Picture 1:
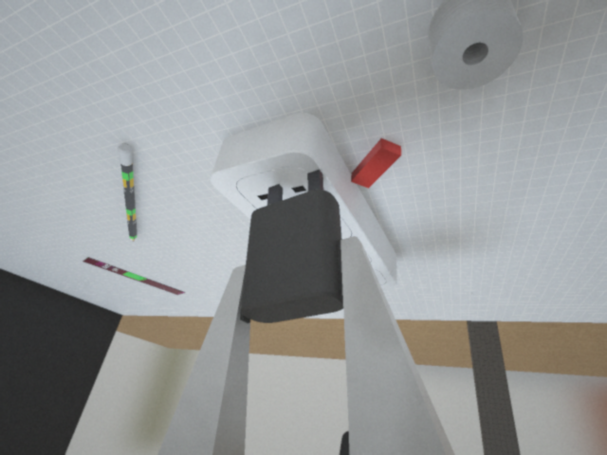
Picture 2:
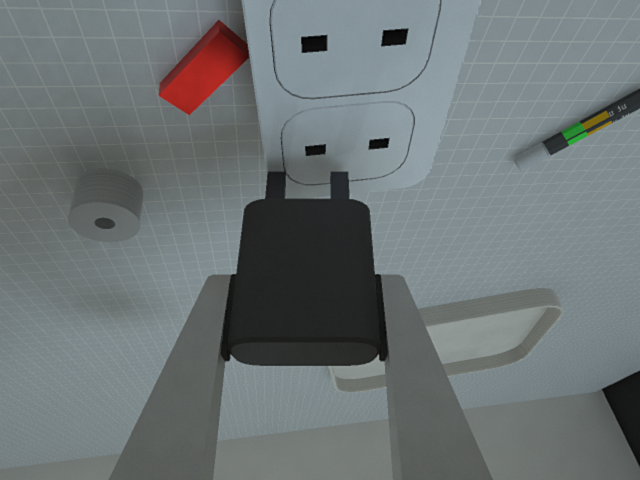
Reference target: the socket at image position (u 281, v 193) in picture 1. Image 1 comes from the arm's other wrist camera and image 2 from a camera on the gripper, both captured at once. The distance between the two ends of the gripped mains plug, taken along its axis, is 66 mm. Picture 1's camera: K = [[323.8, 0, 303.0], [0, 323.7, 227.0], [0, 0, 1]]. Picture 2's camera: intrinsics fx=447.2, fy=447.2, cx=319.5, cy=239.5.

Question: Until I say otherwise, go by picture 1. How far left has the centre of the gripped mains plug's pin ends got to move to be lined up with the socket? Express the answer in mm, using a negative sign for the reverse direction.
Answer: +5.7

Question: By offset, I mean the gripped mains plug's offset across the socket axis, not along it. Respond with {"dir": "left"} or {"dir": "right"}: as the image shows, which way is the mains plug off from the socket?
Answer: {"dir": "right"}

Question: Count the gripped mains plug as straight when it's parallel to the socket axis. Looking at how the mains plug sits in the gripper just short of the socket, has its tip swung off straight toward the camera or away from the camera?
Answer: Its tip has swung 5° away from the camera.

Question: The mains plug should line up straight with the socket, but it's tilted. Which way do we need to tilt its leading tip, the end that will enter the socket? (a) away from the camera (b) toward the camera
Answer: b

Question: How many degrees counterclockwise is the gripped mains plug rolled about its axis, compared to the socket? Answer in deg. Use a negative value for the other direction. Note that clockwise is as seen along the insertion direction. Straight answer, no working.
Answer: 0

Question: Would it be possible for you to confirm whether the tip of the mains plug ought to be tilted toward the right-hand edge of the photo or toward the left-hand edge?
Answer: It ought to be tilted toward the right-hand edge.

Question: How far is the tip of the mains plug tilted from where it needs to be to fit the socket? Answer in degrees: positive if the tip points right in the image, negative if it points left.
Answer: -7°

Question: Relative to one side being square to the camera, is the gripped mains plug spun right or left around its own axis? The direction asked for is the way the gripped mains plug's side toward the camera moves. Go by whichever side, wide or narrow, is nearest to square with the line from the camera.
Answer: left

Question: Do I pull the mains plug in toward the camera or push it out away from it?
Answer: Push it out away from the camera, 15.8 mm.

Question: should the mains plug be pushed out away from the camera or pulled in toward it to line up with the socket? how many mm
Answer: pushed out away from the camera, 15.8 mm
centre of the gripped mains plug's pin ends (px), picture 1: (294, 180)
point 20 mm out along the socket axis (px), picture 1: (274, 225)
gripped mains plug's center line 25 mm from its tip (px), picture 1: (294, 221)
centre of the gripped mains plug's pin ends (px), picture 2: (308, 174)
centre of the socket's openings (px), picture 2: (347, 147)
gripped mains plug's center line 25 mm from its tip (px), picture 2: (306, 231)
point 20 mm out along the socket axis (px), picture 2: (358, 191)
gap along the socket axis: 2.1 mm
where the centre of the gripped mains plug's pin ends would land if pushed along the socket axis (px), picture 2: (307, 170)
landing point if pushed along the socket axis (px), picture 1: (295, 177)

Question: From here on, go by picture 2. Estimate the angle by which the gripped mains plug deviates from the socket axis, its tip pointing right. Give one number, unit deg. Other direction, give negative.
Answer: +8

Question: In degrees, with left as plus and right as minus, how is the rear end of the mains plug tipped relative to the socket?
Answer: +8°

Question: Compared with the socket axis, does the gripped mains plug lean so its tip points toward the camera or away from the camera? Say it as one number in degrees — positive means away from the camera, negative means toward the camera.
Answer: +1
